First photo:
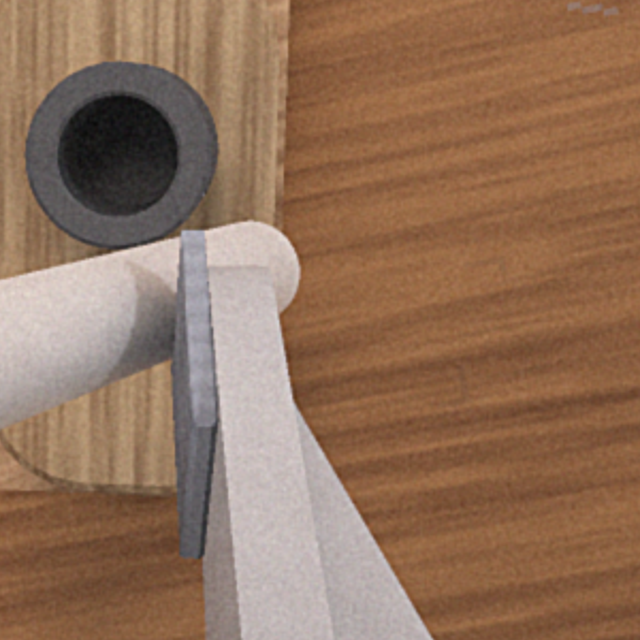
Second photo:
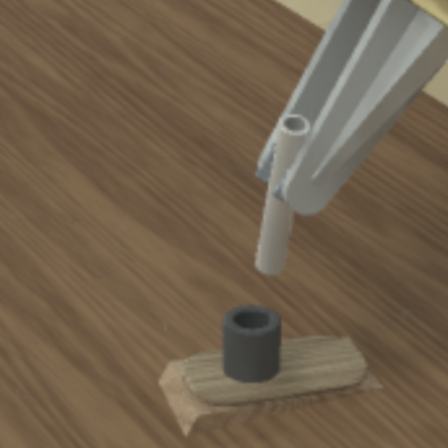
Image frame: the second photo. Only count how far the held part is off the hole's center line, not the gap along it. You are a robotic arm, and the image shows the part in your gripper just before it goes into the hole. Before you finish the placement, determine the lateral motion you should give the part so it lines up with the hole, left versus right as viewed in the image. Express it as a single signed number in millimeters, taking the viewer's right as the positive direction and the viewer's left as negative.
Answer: -4 mm
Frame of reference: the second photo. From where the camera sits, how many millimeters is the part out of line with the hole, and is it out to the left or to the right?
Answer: 4 mm, to the right
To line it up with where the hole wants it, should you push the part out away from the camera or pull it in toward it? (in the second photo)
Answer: Pull in
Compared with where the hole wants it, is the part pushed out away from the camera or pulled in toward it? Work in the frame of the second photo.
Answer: Pushed out
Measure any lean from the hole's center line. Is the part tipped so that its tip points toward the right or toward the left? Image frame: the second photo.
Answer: Its tip points toward the left.
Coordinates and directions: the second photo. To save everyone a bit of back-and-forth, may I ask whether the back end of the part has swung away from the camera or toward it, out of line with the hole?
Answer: Toward
